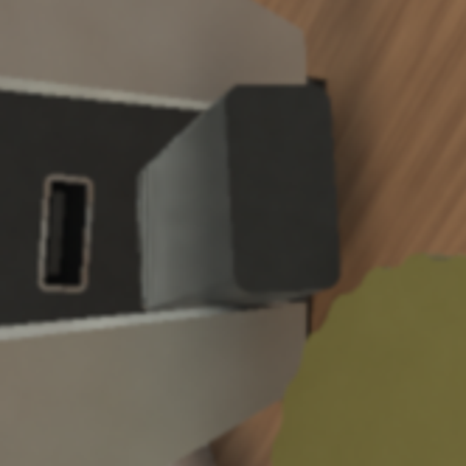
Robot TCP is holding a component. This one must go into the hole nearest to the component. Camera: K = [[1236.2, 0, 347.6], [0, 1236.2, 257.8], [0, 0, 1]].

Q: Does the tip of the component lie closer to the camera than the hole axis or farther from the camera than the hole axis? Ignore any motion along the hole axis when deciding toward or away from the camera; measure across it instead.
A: Farther
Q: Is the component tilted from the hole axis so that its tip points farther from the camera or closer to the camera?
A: Farther
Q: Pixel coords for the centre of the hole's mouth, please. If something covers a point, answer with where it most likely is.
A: (65, 233)
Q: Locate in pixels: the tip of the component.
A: (159, 252)
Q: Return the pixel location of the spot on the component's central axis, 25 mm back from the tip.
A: (208, 227)
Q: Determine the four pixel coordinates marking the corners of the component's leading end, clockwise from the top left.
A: (136, 199), (176, 199), (181, 305), (141, 307)
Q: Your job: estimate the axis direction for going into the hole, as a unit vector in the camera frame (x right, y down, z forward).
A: [-0.61, -0.03, 0.79]
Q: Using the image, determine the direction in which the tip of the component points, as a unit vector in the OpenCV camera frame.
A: [-0.32, 0.09, 0.94]
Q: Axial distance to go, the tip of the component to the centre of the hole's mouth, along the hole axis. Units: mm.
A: 13.6 mm
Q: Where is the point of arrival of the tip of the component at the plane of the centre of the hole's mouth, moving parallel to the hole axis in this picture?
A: (104, 249)
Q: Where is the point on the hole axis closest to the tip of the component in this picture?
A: (118, 235)
